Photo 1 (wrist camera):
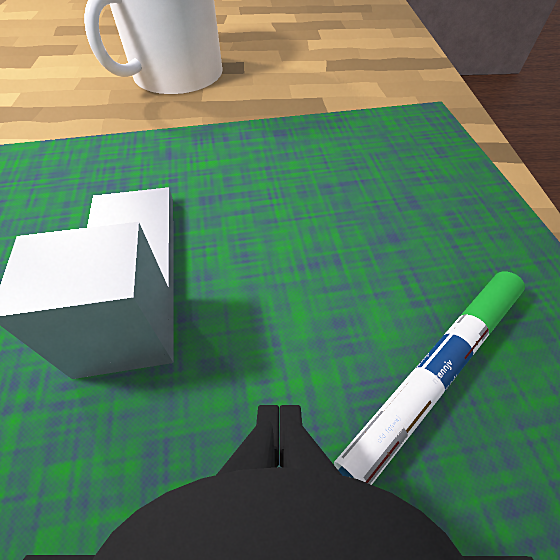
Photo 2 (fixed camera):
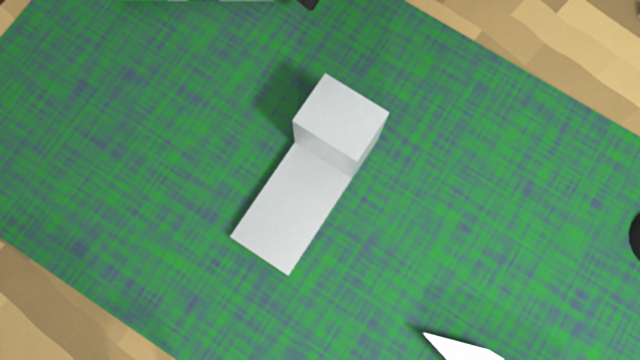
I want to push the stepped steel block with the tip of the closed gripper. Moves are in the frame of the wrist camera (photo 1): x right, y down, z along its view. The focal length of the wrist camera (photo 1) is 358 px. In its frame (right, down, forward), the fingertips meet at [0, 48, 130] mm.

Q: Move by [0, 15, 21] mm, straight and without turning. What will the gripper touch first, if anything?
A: Nothing

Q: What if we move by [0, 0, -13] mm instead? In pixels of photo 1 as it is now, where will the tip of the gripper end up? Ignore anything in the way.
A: [279, 428]

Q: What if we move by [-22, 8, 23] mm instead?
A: [227, 411]
